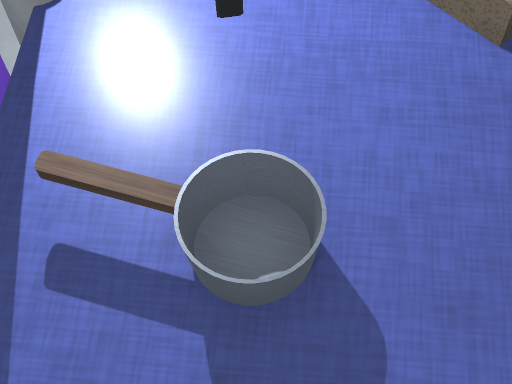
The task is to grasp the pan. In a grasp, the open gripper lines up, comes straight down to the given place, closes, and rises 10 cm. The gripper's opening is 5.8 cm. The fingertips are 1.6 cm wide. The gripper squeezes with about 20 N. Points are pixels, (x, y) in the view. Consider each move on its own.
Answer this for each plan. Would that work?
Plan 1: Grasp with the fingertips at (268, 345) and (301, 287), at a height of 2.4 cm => No.
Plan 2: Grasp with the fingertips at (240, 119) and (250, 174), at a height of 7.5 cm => No.
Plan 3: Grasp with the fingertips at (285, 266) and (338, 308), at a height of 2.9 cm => Yes.
